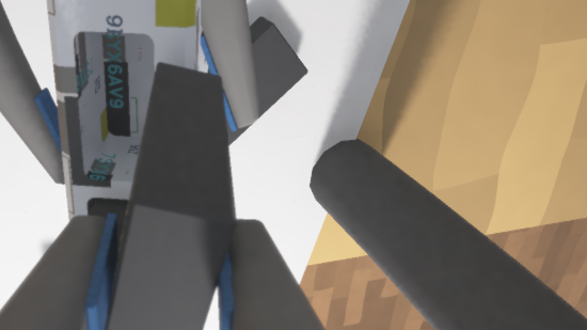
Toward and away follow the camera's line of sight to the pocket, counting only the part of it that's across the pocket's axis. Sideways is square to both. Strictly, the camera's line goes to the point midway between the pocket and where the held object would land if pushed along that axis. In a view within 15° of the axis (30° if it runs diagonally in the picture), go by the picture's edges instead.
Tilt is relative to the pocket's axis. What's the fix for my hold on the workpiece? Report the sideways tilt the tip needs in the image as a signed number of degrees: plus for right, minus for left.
4°
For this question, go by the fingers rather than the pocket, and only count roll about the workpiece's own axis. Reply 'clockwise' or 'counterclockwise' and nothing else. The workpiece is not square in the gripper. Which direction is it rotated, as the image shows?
clockwise
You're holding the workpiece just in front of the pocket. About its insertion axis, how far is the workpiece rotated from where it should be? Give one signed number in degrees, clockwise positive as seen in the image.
+12°
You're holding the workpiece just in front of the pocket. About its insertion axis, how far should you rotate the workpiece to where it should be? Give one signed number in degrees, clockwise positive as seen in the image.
-12°
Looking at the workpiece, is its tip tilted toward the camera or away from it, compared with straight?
away
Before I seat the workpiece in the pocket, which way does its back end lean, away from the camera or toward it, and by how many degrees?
Toward the camera, by 3 degrees.
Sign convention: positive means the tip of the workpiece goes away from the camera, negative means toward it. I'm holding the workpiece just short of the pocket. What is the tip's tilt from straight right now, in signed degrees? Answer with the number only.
3
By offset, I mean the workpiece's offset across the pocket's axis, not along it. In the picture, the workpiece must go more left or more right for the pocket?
More left
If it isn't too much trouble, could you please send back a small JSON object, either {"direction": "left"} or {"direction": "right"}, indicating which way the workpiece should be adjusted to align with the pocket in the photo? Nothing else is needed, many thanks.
{"direction": "left"}
